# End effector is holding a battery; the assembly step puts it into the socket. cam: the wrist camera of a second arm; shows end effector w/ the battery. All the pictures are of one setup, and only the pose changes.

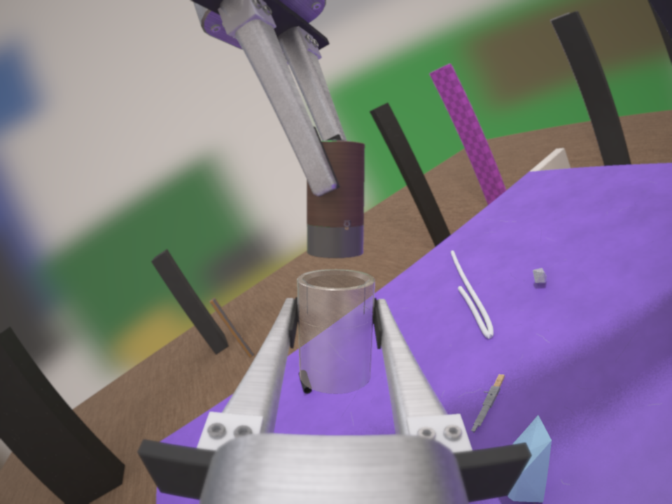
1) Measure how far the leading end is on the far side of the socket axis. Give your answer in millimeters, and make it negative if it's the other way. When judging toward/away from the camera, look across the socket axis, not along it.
0
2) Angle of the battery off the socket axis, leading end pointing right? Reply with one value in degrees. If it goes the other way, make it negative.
0
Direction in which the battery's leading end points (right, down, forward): [-0.01, 0.98, 0.19]

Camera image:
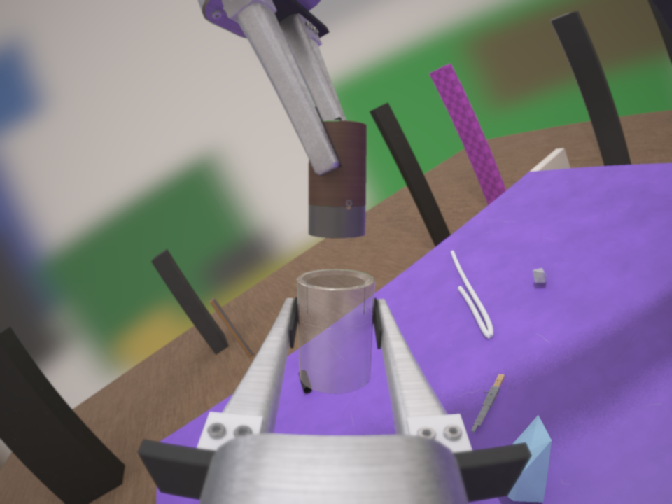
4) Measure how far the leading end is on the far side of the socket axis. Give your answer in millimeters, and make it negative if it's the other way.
0
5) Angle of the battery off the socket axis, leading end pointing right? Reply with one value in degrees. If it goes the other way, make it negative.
0
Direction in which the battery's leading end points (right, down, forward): [-0.01, 0.98, 0.19]

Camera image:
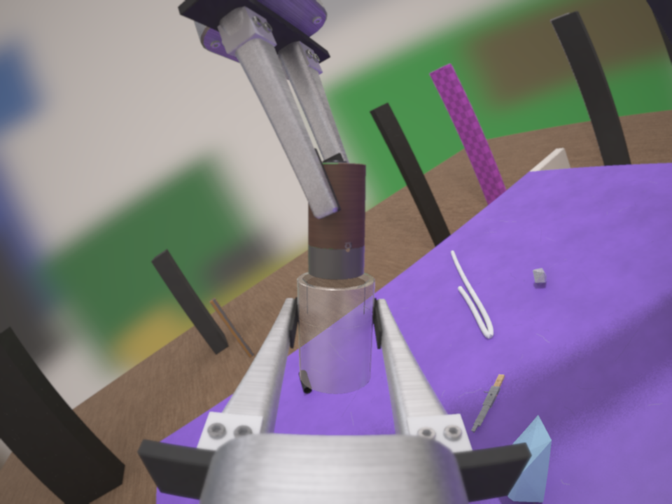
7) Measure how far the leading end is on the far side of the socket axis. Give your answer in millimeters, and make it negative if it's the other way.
0
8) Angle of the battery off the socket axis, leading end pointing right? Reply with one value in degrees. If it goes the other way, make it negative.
0
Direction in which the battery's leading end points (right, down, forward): [-0.01, 0.98, 0.19]

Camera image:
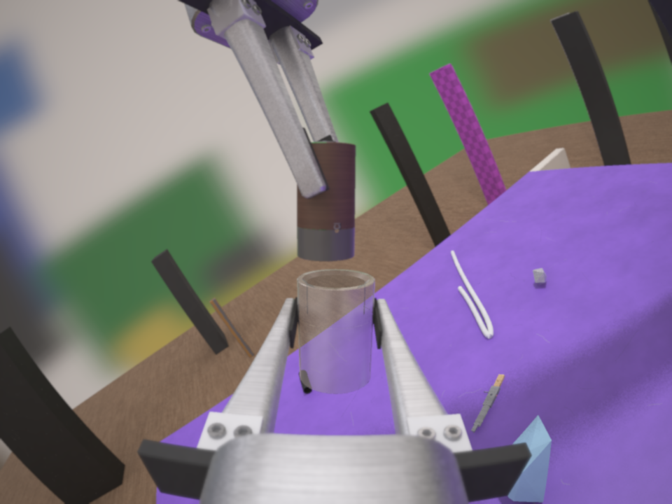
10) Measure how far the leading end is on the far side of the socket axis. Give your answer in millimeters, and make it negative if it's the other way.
-2
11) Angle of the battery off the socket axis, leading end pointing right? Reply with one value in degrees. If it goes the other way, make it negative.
0
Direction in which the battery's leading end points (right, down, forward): [-0.01, 0.98, 0.19]

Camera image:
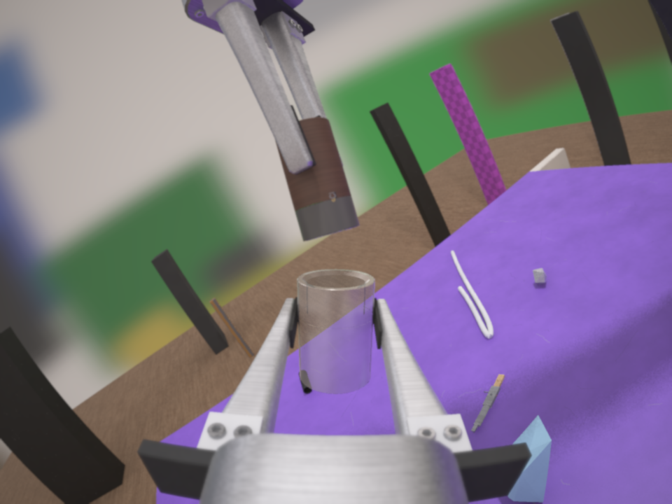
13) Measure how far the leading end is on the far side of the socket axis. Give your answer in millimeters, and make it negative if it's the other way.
-5
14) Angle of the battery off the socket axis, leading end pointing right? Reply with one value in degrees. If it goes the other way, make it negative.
16
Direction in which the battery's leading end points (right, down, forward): [0.27, 0.96, 0.04]

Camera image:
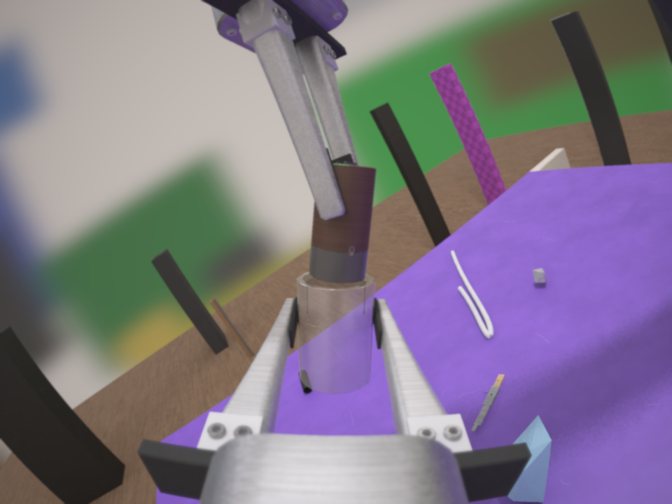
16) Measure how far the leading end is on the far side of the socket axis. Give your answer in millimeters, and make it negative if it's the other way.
-2
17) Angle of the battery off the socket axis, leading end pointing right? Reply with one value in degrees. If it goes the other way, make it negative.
-5
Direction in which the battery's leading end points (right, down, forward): [-0.09, 0.97, 0.21]

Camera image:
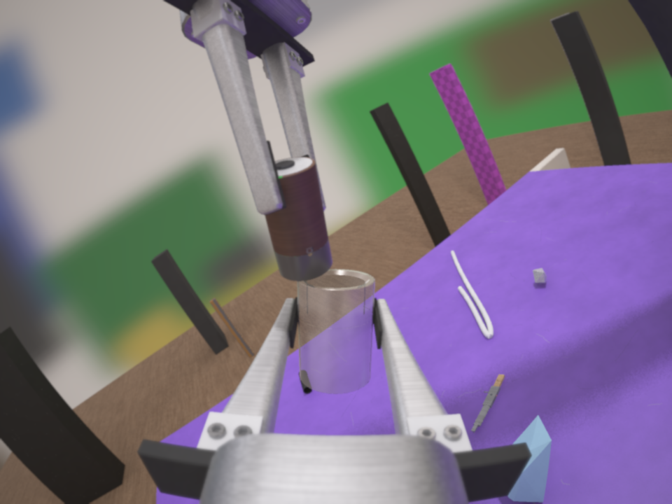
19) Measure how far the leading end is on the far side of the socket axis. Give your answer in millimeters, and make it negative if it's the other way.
6
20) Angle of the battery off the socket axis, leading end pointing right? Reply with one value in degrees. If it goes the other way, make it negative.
9
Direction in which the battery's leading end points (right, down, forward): [0.14, 0.85, 0.51]

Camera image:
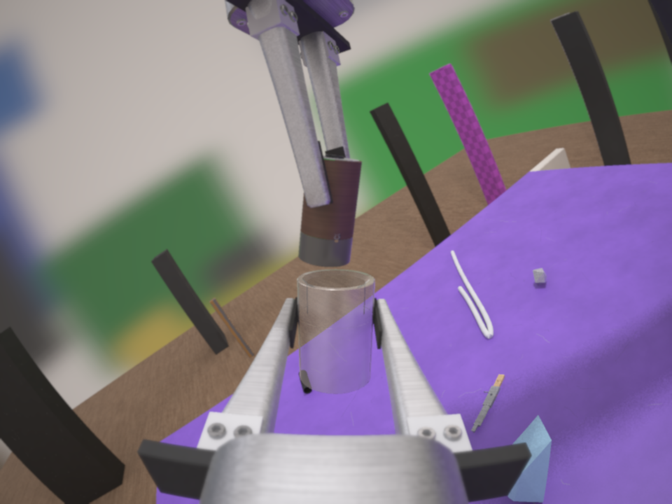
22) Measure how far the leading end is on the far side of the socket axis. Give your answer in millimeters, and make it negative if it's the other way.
14
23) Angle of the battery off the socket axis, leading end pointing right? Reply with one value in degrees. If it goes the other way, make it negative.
-6
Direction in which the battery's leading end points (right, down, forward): [-0.11, 0.95, 0.30]
